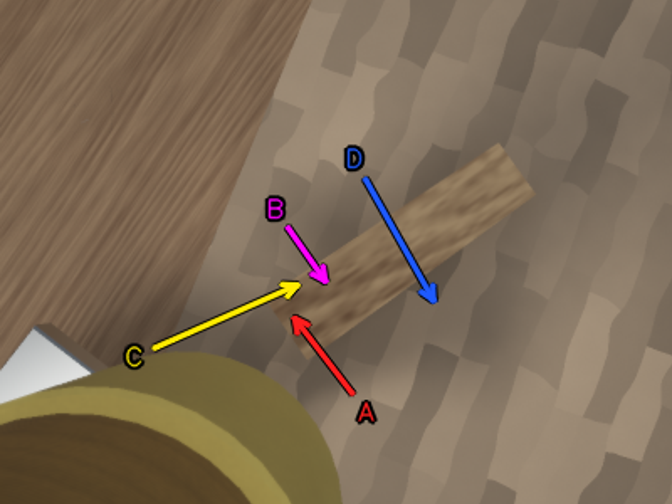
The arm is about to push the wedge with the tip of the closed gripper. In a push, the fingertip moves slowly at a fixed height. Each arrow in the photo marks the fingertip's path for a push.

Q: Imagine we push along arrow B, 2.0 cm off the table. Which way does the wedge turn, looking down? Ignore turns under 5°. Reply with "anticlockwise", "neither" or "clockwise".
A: anticlockwise
